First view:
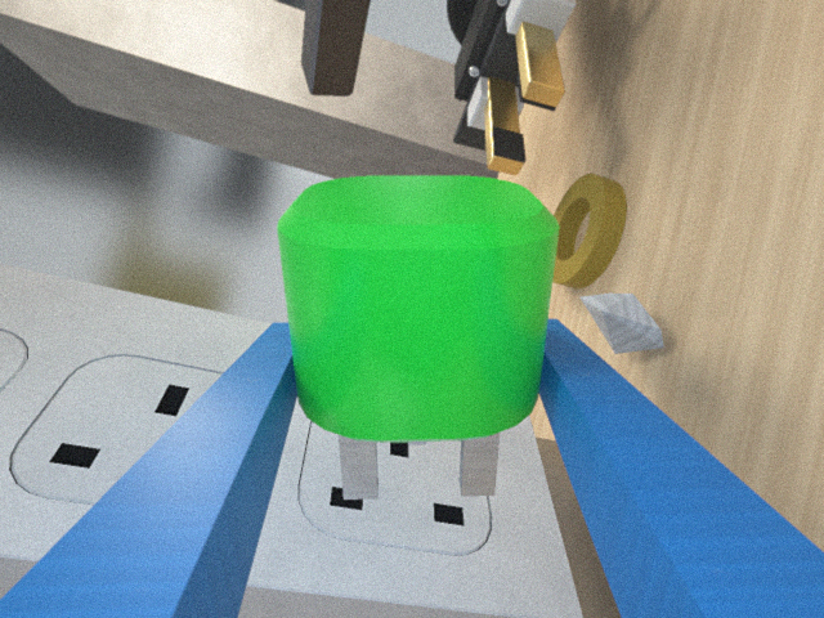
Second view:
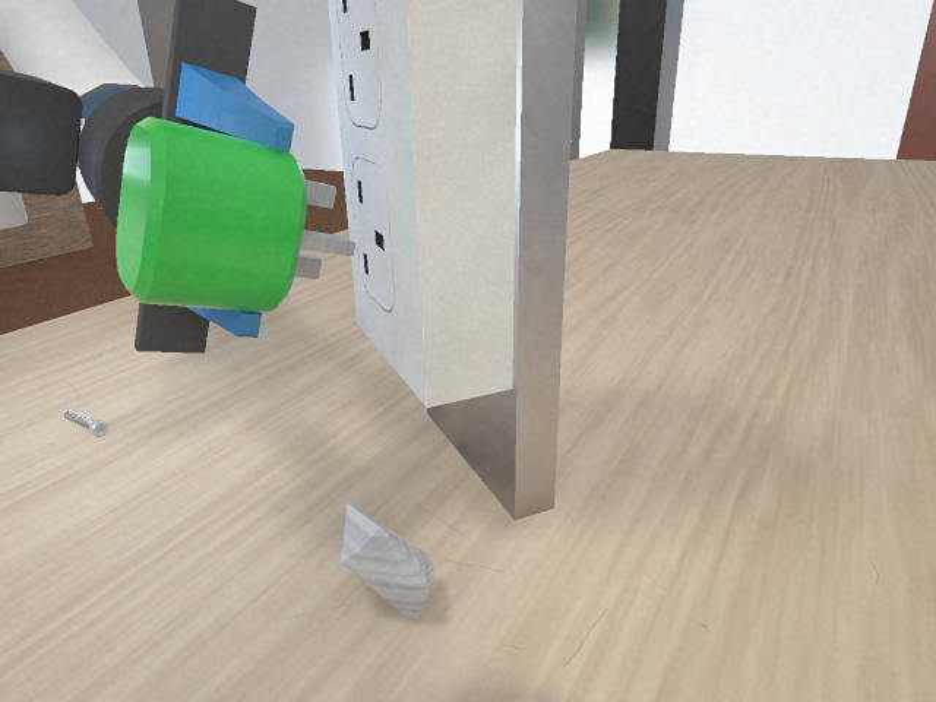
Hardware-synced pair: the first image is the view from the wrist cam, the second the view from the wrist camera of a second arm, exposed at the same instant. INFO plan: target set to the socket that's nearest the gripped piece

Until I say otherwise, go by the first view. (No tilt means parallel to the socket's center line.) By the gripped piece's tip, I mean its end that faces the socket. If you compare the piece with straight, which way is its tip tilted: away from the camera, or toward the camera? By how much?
Toward the camera, 4 degrees
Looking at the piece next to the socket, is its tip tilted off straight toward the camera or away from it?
Its tip is tilted off toward the camera.
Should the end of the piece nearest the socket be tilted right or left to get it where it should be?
left
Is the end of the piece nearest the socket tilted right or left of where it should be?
right
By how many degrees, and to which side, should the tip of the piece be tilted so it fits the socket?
20° to the left
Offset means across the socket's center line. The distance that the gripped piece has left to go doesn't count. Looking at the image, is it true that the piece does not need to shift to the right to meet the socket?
Yes
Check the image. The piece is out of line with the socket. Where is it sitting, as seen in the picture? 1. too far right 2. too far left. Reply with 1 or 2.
1
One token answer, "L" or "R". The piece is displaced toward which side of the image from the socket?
R
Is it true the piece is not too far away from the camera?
Yes
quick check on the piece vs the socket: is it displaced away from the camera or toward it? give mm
toward the camera, 2.9 mm
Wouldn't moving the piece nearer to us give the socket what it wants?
No
